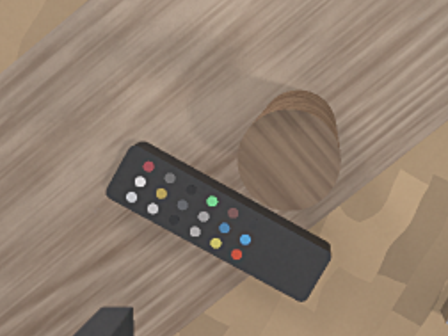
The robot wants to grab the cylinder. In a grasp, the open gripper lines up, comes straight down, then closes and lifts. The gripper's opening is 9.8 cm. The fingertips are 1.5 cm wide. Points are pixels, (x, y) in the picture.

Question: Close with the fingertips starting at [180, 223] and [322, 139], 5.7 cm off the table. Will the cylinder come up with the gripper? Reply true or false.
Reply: false
